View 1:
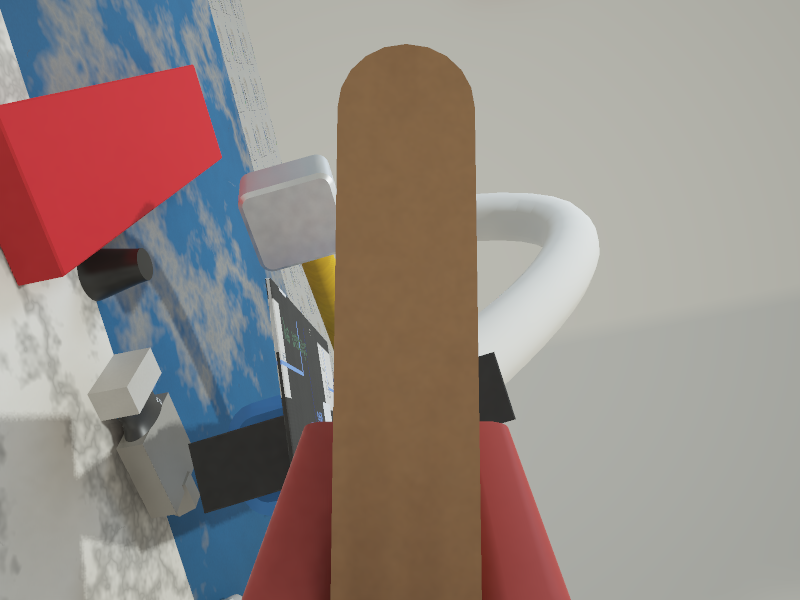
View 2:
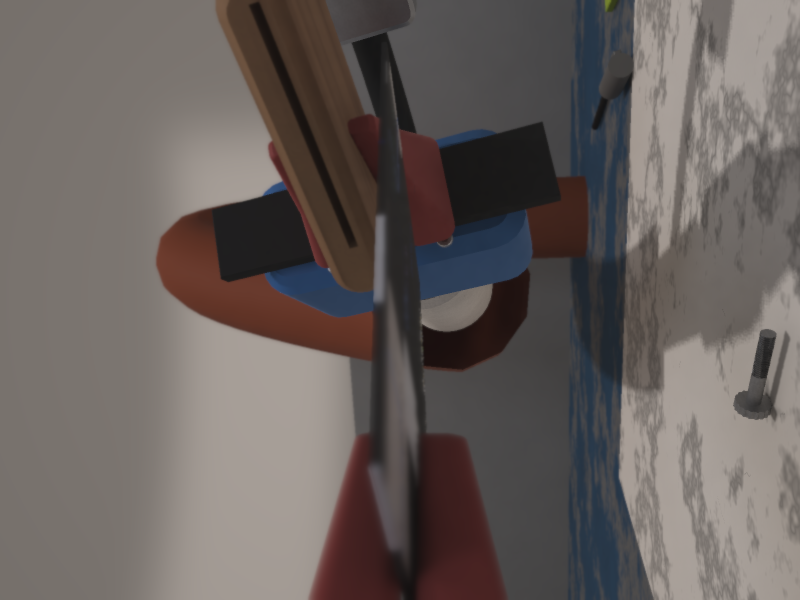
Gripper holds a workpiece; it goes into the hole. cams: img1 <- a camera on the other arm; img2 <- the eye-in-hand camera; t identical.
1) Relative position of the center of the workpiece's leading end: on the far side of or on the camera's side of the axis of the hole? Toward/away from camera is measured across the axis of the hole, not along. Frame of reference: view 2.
far side

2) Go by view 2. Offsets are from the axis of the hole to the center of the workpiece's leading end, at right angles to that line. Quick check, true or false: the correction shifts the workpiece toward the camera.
True

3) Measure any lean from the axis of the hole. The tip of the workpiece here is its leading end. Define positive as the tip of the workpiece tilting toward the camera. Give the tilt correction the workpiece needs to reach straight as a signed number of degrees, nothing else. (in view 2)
-3

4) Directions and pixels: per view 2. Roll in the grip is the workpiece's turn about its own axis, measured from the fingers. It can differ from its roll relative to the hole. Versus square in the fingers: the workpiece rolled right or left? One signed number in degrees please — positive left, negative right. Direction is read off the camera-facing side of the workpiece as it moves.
7

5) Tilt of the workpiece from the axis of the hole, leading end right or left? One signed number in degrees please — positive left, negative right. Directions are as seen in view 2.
1

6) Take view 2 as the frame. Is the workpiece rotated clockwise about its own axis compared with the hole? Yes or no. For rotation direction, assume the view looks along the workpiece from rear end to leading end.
yes

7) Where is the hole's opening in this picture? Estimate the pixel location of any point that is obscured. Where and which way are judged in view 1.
(395, 383)

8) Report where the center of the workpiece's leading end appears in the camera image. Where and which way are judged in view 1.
(289, 439)

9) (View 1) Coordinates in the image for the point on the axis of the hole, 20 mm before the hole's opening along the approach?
(397, 385)

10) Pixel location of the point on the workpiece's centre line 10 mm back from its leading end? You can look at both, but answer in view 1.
(298, 439)

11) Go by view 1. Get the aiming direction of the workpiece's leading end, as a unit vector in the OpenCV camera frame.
[0.00, -0.19, -0.98]

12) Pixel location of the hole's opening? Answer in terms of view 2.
(309, 139)

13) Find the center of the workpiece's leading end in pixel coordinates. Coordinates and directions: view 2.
(403, 177)

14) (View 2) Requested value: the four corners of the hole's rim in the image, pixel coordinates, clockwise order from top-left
(249, 6), (259, 2), (358, 245), (349, 247)

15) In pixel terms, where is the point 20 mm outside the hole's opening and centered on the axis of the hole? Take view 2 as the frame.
(298, 189)

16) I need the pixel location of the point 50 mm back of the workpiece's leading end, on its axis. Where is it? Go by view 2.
(407, 365)

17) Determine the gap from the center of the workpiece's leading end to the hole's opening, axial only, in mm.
9.4 mm

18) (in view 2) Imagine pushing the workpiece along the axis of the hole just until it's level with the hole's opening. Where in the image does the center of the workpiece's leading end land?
(403, 155)

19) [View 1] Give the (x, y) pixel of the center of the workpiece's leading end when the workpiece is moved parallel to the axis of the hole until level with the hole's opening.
(278, 443)

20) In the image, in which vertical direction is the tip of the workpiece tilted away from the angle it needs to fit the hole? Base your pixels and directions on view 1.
Up

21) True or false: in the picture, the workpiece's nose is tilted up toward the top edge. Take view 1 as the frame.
True
